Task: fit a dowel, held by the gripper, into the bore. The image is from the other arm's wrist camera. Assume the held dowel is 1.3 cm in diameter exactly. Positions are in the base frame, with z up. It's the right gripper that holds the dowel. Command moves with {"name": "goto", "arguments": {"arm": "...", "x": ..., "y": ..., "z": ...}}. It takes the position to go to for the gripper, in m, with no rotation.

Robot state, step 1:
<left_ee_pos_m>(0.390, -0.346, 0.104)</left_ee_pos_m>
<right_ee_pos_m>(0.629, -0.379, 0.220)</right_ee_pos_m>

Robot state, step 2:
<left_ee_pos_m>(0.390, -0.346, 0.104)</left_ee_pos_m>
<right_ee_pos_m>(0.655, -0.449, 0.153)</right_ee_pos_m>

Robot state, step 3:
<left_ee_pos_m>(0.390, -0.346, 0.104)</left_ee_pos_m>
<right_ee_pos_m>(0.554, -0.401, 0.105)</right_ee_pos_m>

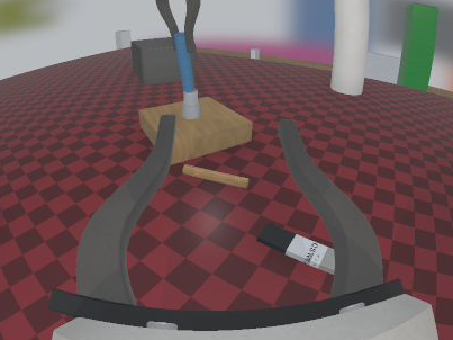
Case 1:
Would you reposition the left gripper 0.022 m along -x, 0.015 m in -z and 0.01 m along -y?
{"name": "goto", "arguments": {"arm": "left", "x": 0.368, "y": -0.356, "z": 0.089}}
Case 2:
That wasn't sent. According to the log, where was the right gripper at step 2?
(0.655, -0.449, 0.153)
